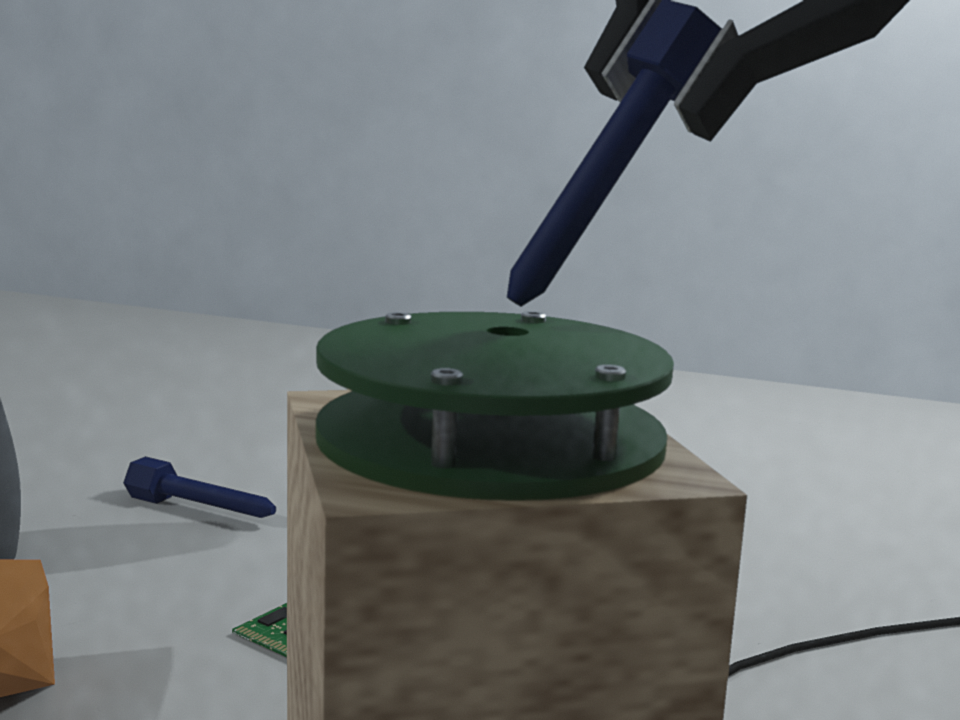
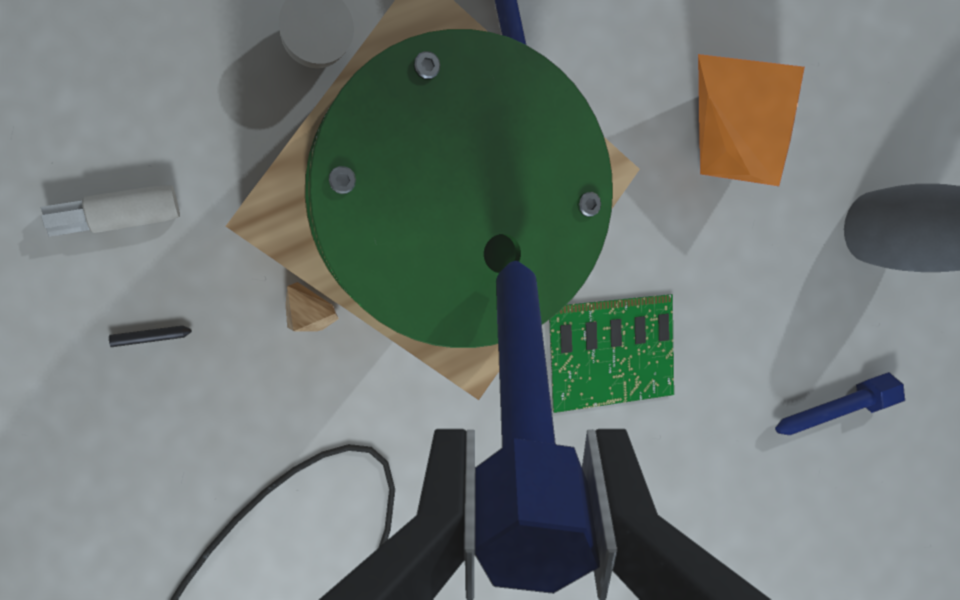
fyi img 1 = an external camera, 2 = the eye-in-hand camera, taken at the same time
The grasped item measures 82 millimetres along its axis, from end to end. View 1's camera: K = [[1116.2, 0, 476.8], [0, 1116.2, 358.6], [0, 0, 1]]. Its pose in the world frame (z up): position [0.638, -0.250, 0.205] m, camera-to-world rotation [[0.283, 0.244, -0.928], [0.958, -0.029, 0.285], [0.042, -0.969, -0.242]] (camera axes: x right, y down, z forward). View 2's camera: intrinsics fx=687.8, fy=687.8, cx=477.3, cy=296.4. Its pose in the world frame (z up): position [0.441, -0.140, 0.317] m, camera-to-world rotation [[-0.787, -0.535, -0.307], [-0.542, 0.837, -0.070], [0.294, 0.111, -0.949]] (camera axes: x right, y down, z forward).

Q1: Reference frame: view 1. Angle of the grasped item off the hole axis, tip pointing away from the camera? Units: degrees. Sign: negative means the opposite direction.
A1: -16.7

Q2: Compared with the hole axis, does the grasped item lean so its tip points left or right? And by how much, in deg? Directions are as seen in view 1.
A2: left, 30.2 deg

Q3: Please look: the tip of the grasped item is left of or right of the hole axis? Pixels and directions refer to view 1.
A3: right

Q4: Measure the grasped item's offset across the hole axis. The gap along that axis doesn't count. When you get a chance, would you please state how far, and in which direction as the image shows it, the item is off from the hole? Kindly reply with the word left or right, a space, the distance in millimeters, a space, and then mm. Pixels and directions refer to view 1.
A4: right 1.1 mm

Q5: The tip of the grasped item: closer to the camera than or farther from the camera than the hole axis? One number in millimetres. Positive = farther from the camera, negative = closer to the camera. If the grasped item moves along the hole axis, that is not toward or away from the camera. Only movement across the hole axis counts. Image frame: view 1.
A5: 3.3

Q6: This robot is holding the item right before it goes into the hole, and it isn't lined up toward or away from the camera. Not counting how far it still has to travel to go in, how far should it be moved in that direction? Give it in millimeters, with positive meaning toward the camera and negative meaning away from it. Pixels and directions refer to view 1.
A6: +3.3 mm
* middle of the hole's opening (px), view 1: (507, 331)
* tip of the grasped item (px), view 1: (513, 302)
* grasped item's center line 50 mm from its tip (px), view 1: (625, 132)
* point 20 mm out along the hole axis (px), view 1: (511, 249)
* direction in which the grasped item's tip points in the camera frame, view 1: [-0.55, 0.84, -0.03]
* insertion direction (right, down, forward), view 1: [-0.04, 0.97, 0.24]
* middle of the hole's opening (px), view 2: (502, 253)
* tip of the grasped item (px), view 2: (515, 268)
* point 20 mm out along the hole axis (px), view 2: (530, 258)
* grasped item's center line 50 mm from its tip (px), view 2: (526, 412)
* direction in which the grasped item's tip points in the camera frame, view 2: [0.00, -0.60, 0.80]
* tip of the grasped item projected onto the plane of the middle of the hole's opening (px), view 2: (506, 266)
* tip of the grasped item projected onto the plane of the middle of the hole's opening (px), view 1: (512, 328)

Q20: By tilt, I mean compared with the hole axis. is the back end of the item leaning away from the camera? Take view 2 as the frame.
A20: no

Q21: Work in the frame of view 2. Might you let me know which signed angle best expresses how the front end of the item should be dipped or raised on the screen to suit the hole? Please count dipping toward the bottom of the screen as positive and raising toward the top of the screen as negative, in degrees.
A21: +32.6°

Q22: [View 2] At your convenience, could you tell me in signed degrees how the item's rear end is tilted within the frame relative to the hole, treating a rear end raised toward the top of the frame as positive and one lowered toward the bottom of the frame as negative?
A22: -32.6°

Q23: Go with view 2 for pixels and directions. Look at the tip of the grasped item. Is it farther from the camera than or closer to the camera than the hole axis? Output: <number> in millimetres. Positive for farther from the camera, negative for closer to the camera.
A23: 1.7

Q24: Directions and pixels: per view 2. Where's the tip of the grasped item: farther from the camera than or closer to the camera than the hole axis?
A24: farther
